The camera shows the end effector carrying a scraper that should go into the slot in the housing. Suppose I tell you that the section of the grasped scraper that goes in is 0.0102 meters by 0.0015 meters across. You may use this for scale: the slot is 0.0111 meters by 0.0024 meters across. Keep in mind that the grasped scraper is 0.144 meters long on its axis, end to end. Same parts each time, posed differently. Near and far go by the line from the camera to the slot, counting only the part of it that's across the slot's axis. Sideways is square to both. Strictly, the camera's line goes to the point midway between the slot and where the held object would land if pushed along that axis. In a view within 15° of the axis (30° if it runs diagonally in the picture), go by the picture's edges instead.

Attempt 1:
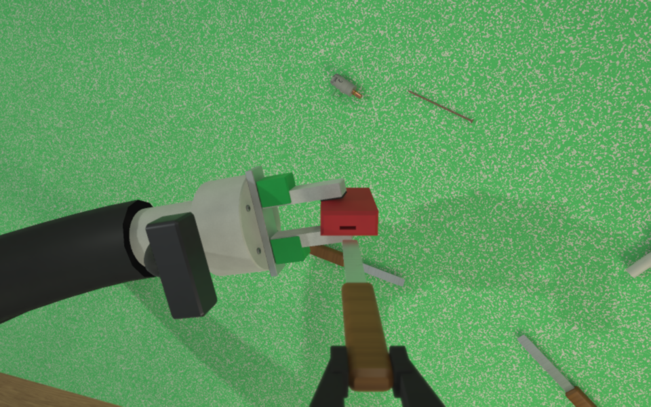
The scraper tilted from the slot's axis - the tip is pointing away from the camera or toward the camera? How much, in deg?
0 degrees
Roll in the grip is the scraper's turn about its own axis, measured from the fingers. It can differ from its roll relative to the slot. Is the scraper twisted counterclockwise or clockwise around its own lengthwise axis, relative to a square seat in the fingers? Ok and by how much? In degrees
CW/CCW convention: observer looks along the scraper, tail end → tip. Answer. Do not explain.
0 degrees
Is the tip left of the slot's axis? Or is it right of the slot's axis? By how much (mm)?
0.0 mm
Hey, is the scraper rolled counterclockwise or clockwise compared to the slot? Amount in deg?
0 degrees
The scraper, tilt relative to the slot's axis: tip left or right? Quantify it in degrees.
0 degrees
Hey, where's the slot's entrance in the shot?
(347, 227)
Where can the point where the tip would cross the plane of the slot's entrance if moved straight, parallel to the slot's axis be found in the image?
(347, 227)

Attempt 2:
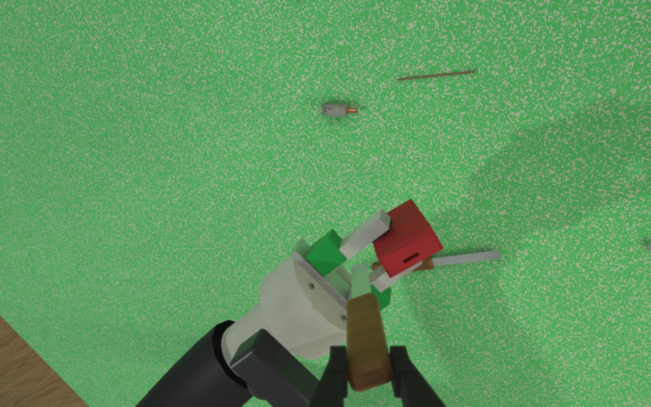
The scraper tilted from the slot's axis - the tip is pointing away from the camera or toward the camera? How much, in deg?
Away, 8 degrees
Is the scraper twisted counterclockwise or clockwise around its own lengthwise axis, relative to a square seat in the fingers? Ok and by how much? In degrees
Counterclockwise, 21 degrees
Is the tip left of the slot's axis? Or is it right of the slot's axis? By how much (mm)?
Left, 33.7 mm
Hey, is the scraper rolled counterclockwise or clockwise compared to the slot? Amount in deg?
Clockwise, 11 degrees
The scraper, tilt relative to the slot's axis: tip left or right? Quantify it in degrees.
0 degrees
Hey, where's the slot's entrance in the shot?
(411, 257)
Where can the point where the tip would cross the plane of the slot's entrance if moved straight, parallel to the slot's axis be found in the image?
(358, 263)

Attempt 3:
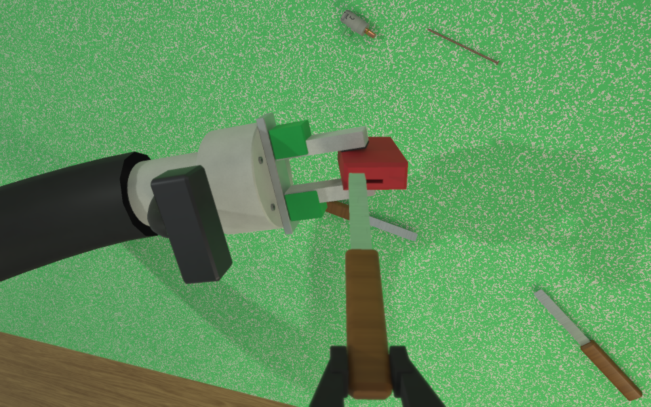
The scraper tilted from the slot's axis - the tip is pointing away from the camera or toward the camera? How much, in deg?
Toward, 13 degrees
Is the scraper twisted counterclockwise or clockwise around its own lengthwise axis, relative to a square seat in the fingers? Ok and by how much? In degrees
0 degrees
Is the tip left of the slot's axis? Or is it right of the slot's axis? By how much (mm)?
Left, 8.4 mm
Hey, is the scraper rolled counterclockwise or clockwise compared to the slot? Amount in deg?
0 degrees
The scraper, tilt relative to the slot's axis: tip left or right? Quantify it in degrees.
Right, 8 degrees
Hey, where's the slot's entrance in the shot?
(374, 181)
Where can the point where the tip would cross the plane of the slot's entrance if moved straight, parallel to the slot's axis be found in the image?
(355, 168)

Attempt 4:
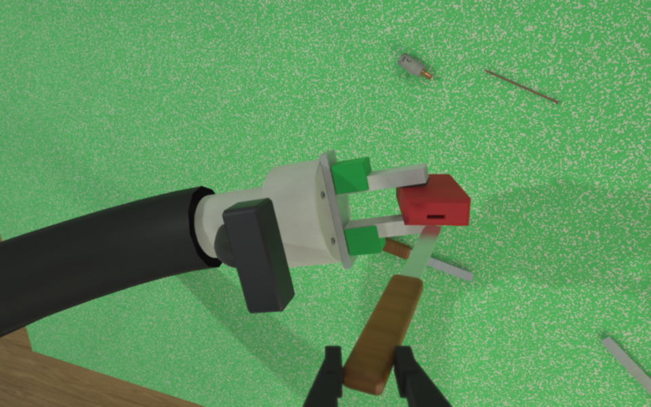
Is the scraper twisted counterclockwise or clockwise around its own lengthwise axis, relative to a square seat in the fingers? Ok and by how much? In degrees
Counterclockwise, 1 degree
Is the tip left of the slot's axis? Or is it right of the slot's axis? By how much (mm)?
Left, 3.6 mm
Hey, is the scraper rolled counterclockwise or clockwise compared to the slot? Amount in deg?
Clockwise, 1 degree
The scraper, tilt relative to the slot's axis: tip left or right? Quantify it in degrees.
Right, 19 degrees
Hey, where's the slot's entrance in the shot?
(436, 217)
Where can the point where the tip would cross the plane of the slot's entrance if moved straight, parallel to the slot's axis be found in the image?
(431, 221)

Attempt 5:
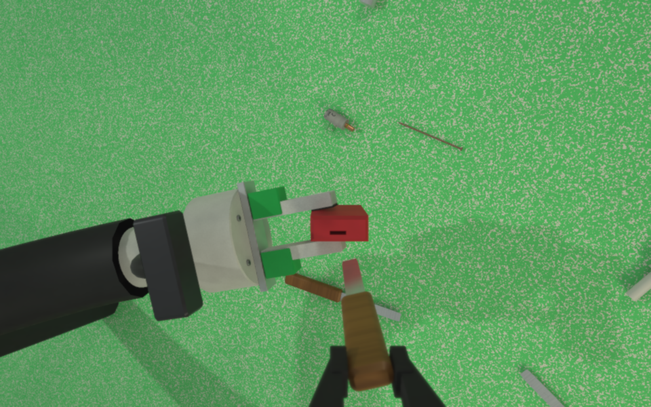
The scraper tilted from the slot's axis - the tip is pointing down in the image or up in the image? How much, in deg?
Up, 3 degrees
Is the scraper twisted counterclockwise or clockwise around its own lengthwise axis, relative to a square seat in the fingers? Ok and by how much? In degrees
Counterclockwise, 13 degrees
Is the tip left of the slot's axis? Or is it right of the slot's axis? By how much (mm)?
Right, 6.9 mm
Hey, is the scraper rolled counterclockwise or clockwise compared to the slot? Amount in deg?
Counterclockwise, 13 degrees
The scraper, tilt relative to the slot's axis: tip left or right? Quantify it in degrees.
0 degrees
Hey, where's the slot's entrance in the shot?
(338, 232)
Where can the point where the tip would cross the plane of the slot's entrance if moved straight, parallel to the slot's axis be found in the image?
(347, 253)

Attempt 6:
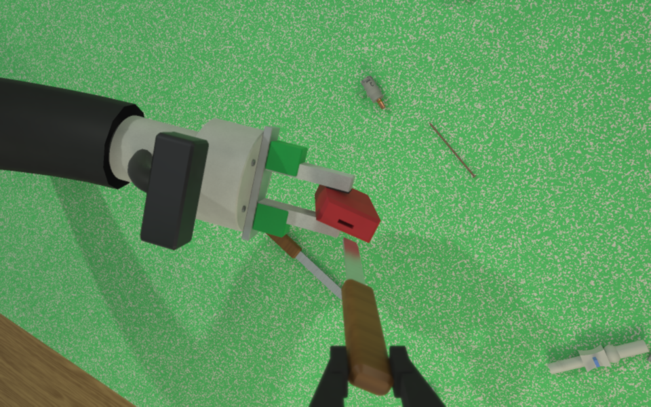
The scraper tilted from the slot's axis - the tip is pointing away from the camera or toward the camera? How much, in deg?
Away, 1 degree
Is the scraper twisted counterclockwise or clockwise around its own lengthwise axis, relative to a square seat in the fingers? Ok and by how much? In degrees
Clockwise, 25 degrees
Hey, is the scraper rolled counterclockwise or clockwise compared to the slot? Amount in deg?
0 degrees
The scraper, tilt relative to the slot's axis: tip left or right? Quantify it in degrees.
Right, 2 degrees
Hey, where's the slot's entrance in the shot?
(345, 224)
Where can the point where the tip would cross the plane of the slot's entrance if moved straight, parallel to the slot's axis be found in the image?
(347, 231)
